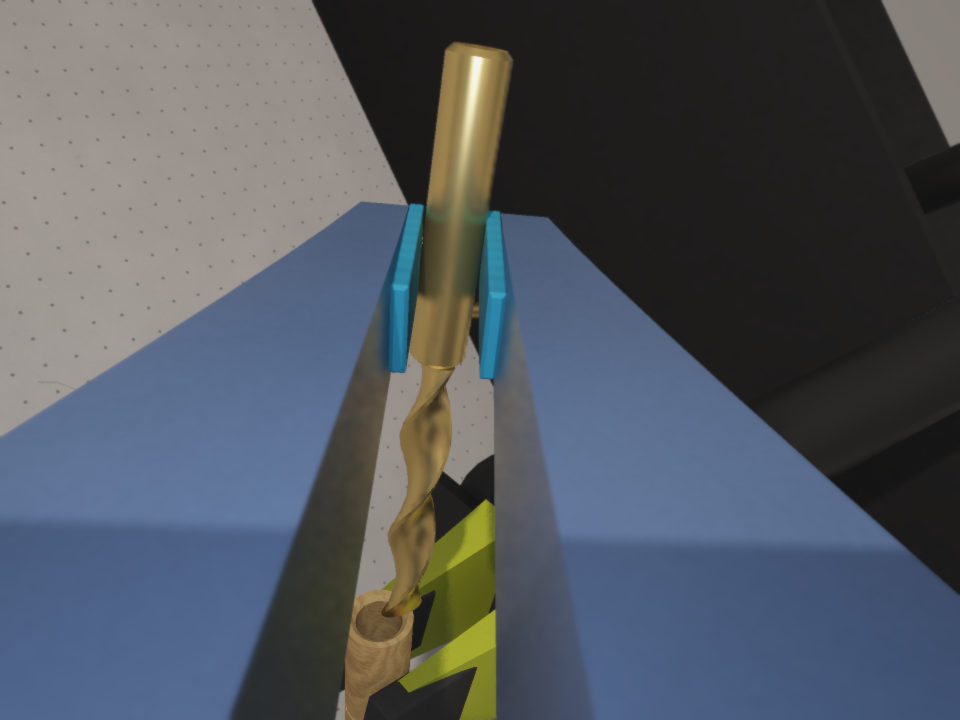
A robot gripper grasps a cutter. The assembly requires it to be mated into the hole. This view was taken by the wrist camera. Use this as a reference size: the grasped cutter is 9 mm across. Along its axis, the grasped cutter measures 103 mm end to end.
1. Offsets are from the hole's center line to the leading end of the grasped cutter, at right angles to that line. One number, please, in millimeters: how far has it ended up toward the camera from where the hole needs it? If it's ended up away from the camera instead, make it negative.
-1.3 mm

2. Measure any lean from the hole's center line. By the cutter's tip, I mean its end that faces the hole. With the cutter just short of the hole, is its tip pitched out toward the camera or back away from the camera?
Out toward the camera

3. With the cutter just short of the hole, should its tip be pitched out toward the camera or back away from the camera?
Back away from the camera

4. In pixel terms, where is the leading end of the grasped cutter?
(401, 606)

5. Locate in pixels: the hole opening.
(379, 617)

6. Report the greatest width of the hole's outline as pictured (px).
47

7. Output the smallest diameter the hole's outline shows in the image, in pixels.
40

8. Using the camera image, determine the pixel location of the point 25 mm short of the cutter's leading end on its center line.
(415, 509)

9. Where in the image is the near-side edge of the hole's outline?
(378, 638)

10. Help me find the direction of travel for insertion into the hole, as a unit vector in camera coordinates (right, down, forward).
[-0.10, 0.84, 0.53]

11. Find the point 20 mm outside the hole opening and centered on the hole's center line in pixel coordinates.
(382, 547)

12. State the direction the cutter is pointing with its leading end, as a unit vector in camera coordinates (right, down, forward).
[-0.15, 0.87, 0.46]

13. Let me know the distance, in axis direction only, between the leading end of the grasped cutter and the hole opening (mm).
1.7

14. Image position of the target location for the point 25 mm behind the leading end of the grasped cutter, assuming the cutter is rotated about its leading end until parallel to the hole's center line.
(407, 516)

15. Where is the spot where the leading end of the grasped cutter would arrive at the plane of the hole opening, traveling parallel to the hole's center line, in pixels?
(401, 612)

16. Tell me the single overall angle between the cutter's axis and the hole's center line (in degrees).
5
